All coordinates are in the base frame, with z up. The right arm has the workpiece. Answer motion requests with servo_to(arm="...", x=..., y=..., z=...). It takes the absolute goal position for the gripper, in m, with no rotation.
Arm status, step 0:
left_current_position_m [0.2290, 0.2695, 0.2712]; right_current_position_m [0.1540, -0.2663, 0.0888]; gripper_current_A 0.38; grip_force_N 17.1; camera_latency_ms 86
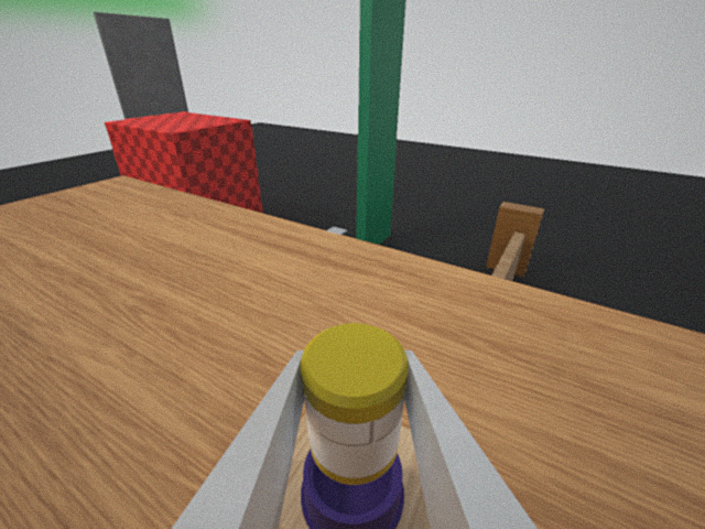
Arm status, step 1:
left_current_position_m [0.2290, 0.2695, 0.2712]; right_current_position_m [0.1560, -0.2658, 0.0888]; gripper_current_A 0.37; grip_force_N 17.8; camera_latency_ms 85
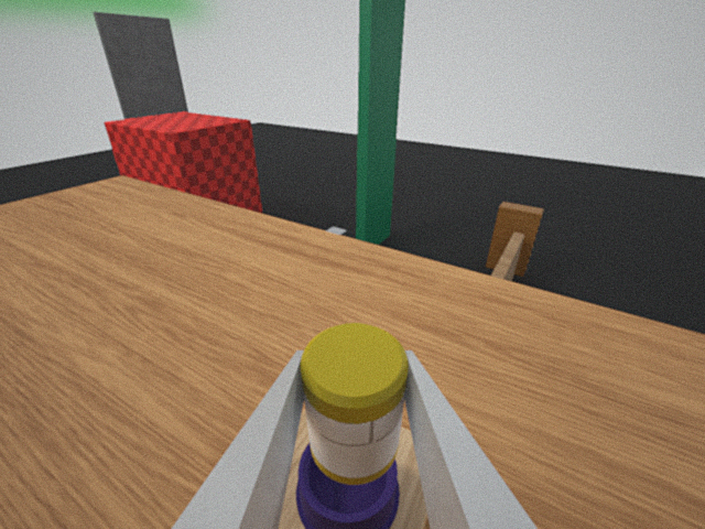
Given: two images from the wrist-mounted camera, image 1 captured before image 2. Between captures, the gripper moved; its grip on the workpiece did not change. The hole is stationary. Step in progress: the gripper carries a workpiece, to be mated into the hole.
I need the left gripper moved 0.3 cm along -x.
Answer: servo_to(arm="left", x=0.2260, y=0.2695, z=0.2712)
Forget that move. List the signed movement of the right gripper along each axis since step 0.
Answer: [0.0020, 0.0005, 0.0000]
